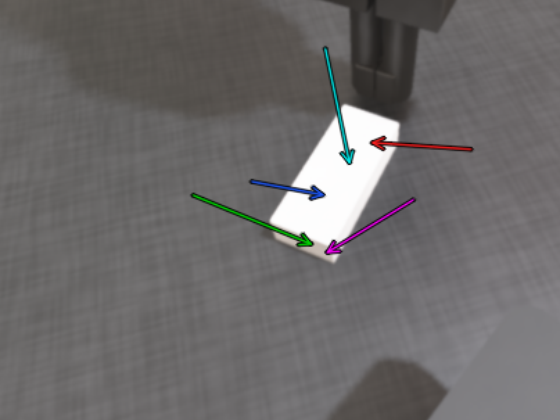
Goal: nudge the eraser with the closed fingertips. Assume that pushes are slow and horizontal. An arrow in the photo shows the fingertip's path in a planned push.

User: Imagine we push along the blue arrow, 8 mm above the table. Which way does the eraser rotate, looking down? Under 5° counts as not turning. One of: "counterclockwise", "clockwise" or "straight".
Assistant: counterclockwise
